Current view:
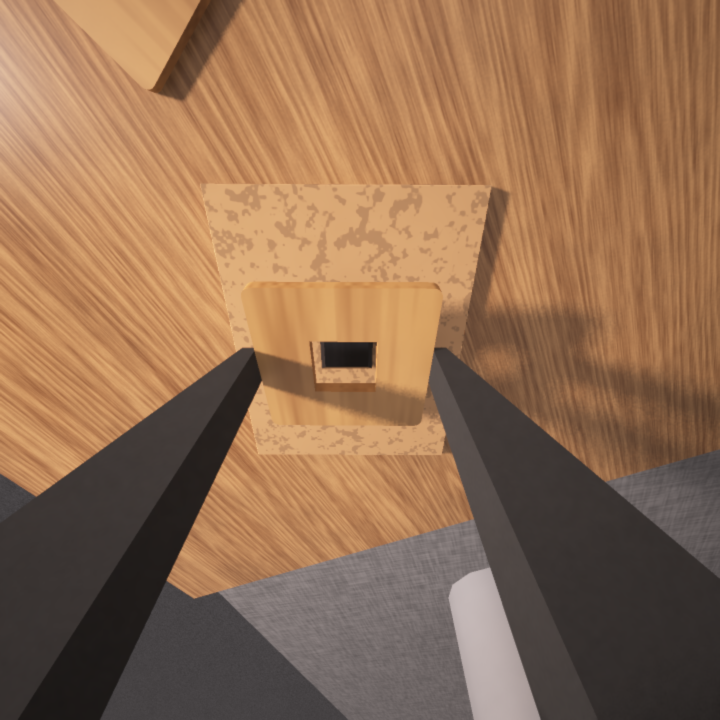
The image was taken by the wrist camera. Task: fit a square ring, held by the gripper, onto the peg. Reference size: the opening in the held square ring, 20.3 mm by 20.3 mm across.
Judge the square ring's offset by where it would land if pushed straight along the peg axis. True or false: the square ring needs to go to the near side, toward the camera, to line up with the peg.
False
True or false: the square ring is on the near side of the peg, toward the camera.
True
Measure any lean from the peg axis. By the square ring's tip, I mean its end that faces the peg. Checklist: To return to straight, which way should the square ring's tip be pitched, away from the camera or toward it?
The tip should be pitched 7.9° away from the camera.
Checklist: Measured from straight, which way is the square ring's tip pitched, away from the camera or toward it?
The tip is pitched 7.9° toward the camera.
